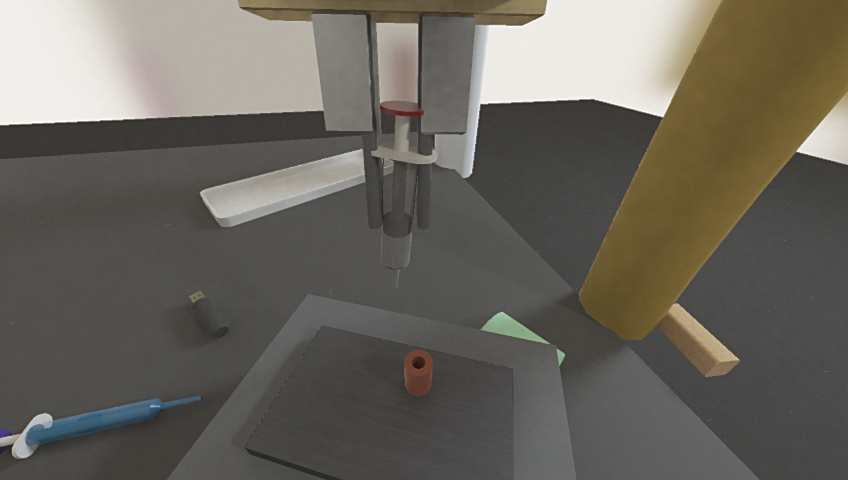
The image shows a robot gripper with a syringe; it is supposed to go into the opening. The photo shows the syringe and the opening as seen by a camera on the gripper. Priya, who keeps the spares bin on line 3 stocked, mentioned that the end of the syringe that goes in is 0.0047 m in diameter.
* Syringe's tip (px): (393,286)
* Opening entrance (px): (418,362)
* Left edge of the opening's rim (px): (411,362)
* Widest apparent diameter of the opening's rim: 14 px
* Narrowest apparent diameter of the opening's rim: 13 px
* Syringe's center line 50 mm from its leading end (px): (398,197)
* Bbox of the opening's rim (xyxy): [411, 356, 425, 368]
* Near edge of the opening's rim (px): (419,368)
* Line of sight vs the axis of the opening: 32 deg
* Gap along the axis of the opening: 4.8 mm
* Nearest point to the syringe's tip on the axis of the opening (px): (418,355)
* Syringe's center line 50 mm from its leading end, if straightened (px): (389,196)

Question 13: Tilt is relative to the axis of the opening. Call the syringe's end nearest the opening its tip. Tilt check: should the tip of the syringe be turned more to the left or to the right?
right

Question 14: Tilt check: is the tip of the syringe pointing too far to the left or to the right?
left

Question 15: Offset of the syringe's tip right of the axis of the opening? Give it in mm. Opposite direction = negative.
-10.4

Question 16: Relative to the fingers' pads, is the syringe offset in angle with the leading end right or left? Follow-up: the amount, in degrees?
Left, 4 deg

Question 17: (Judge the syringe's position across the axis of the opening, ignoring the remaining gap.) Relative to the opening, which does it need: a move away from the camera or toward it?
toward

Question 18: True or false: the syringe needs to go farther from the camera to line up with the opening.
False
